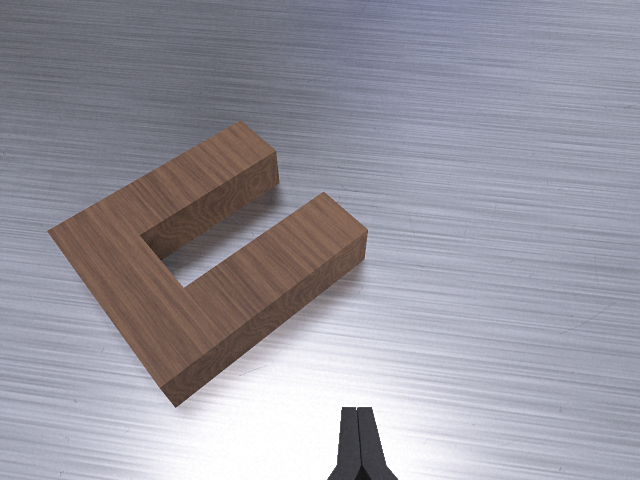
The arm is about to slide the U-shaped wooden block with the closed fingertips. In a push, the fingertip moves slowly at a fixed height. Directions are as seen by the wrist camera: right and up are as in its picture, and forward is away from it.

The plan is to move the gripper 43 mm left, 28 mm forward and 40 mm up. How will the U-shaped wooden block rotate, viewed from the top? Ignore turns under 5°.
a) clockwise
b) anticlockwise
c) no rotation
c

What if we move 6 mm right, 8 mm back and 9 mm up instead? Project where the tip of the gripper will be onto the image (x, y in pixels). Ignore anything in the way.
[377, 405]

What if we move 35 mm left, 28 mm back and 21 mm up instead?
[231, 385]

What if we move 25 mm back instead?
[362, 459]
